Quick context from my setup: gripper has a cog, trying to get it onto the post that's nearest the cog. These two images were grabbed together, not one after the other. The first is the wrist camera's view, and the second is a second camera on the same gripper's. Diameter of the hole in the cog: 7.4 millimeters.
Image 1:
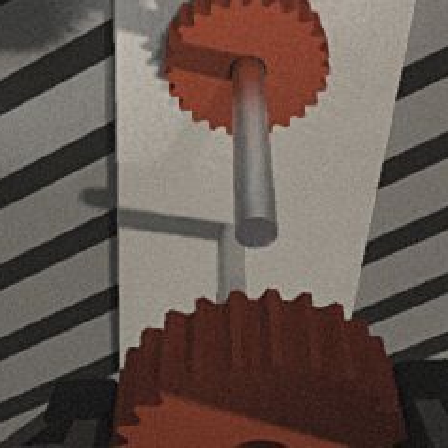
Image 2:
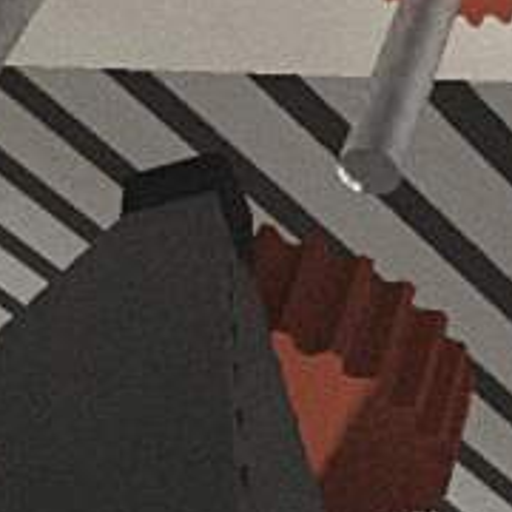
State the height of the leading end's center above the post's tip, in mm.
22.5 mm
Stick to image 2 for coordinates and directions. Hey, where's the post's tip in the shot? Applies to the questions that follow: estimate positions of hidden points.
(368, 171)
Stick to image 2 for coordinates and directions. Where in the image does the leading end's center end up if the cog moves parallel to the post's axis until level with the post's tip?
(357, 164)
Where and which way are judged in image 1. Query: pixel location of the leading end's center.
(256, 381)
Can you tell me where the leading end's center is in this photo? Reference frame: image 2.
(289, 348)
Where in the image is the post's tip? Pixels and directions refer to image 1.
(256, 233)
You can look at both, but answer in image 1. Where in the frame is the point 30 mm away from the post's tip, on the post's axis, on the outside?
(267, 438)
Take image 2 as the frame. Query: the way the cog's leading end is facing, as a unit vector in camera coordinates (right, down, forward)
[0.32, -0.81, 0.49]
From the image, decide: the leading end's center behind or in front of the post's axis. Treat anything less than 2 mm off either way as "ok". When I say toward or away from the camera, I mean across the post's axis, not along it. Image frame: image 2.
ok
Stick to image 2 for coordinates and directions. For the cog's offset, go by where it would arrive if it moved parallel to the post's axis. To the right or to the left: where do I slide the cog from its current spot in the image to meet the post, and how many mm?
To the right, 1.3 mm
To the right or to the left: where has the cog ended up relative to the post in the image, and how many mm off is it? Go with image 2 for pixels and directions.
To the left, 1.3 mm
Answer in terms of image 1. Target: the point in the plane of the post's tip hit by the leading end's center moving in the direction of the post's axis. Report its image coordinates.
(249, 238)
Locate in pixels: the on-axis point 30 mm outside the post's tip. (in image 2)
(277, 426)
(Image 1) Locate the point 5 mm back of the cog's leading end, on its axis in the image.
(257, 421)
